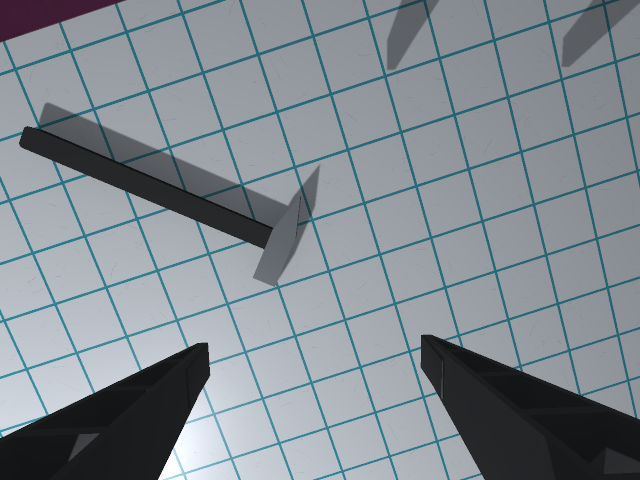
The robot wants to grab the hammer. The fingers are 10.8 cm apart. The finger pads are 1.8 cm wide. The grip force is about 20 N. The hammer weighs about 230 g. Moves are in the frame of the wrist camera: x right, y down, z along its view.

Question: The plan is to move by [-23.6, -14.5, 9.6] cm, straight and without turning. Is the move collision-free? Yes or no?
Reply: Yes
